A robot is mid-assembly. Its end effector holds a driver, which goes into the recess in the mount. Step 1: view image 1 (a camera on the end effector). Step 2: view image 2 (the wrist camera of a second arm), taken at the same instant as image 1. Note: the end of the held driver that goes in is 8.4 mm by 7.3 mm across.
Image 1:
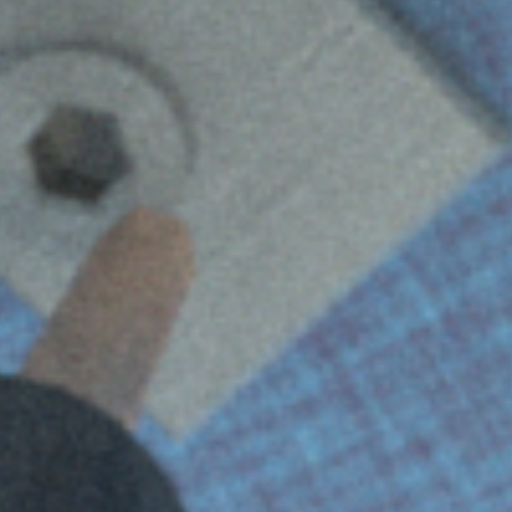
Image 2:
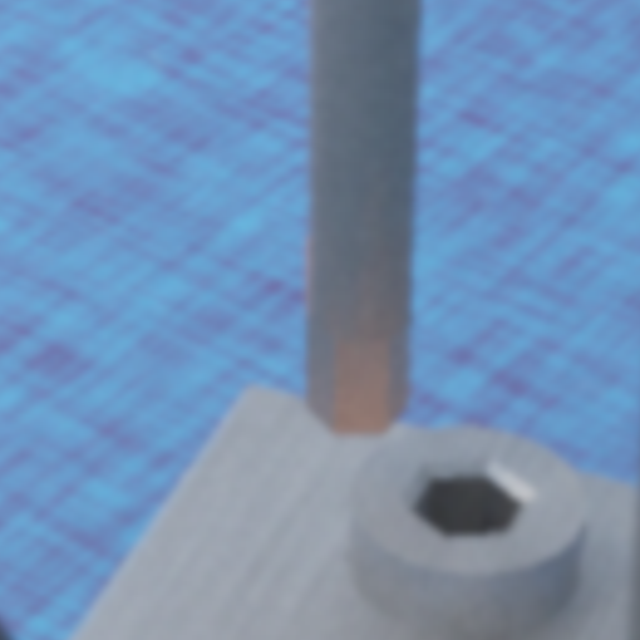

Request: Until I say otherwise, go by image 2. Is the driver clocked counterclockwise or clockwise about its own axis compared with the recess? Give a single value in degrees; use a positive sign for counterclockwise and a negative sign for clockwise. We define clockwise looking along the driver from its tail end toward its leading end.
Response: -6

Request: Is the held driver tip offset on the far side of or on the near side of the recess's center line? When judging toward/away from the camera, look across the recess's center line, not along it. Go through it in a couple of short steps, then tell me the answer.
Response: Image 2: leading end at (357, 411), recess at (468, 497)
Image 1: leading end at (149, 250), recess at (73, 158)
Let g be the gap along the axis, d the offset away from image 2's camera, and s the offset to the right in image 2
s ≈ -9.3 mm
In image 2 it looks 6.2 mm out along the axis: 0.79 g + 0.62 d + 0.01 s = 6.2
In image 1 it looks 1.7 mm out along the axis: 0.3 g + 0.92 d + 0.27 s = 1.7
Solving: g = 5.9 mm, d = 2.7 mm
So: Far side

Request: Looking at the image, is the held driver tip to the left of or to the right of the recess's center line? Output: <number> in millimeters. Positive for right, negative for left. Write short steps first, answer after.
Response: Leading end at (357, 411), recess at (468, 497)
Gap along the axis ≈ 6.0 mm
Pushed straight in, it lands at (354, 470)
Its miss has a component of 115.7 px left
Scale that way ≈ 12.38 px/mm
Offset = 115.7 / 12.38 = 9.3 mm
So: -9.3
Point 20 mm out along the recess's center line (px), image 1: (22, 216)
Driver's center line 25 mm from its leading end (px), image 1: (103, 344)
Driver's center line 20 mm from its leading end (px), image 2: (361, 205)
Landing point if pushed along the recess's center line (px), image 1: (160, 232)
